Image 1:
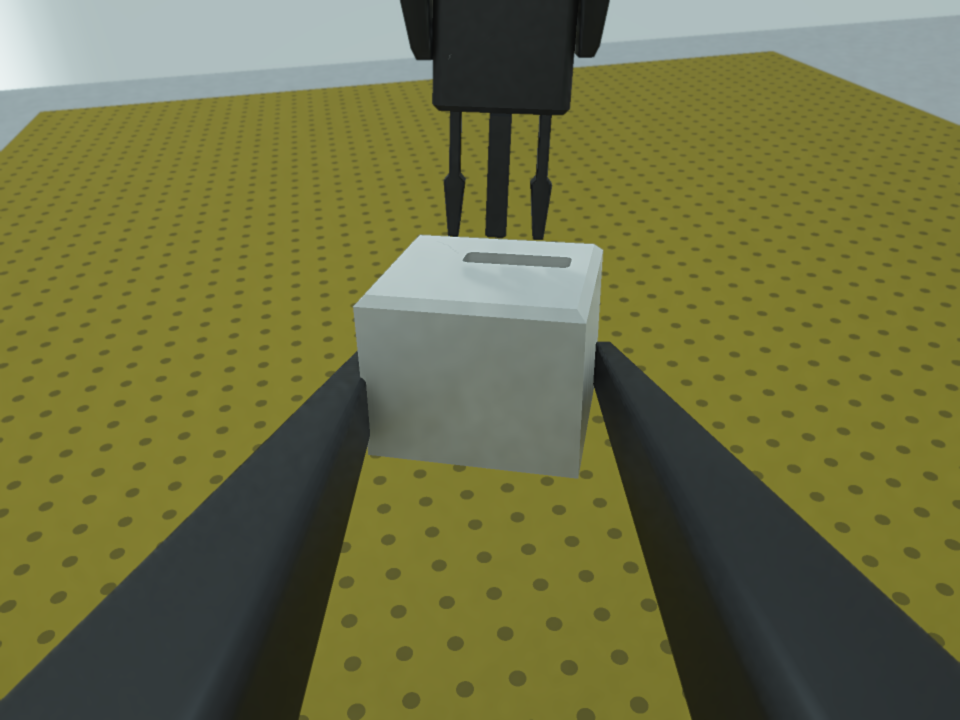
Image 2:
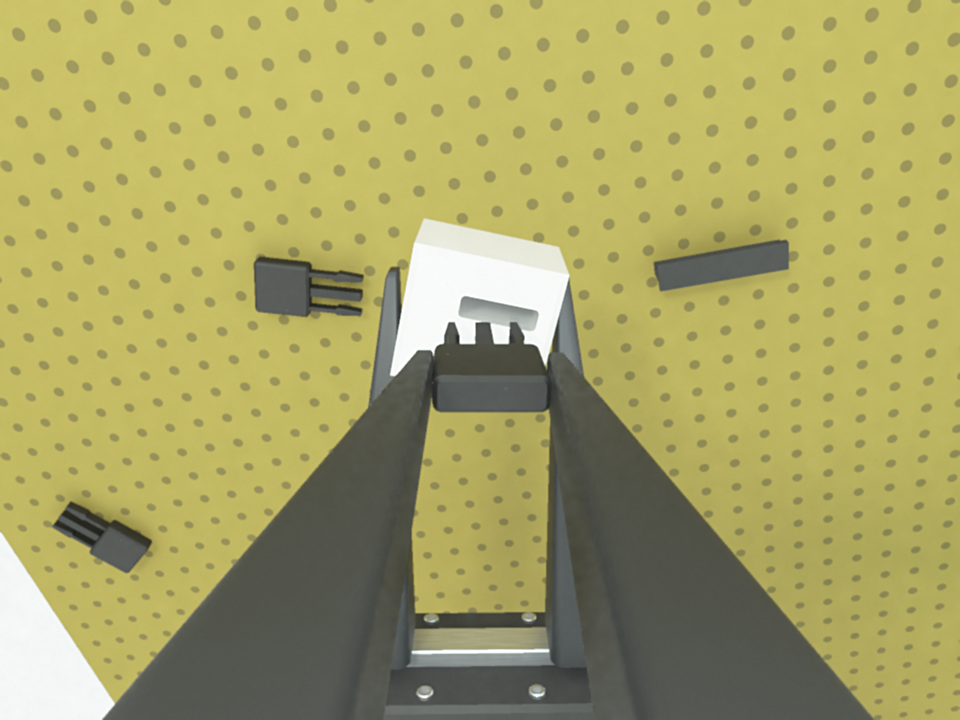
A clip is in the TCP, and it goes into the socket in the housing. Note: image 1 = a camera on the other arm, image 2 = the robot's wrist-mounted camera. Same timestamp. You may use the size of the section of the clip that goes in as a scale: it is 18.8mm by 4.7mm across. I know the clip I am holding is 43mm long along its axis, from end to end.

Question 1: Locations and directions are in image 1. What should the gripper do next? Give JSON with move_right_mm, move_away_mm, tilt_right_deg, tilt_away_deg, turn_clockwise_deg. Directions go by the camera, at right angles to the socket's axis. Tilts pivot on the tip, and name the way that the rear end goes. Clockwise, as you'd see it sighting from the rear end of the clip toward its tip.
{"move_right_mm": 3.9, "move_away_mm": 2.6, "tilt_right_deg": -3, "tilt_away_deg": -3, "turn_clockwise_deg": 11}

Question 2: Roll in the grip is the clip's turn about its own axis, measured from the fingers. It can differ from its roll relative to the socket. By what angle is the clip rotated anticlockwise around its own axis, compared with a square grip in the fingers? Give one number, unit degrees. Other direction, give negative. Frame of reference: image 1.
0.1
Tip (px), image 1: [495, 235]
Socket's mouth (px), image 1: [517, 259]
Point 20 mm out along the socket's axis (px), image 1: [517, 150]
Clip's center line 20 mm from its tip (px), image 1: [500, 119]
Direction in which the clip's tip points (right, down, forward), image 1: [-0.03, 0.91, 0.41]
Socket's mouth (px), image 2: [498, 313]
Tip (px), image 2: [482, 330]
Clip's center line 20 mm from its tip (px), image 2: [486, 357]
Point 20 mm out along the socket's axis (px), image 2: [499, 341]
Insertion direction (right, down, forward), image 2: [0.01, -0.37, 0.93]
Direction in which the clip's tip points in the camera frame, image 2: [-0.04, -0.32, 0.95]
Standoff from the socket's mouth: 6 mm
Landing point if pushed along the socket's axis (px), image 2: [482, 323]
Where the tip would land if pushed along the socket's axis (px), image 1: [495, 264]

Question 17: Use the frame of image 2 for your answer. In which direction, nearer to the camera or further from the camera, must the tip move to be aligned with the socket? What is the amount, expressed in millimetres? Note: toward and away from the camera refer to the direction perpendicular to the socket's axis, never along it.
2 mm nearer

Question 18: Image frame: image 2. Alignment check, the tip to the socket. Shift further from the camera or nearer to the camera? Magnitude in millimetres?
2 mm nearer

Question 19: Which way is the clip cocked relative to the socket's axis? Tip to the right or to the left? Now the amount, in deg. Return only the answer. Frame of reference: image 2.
2.9° left

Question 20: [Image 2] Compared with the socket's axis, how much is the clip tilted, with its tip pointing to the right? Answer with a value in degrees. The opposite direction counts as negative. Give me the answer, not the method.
-2.9
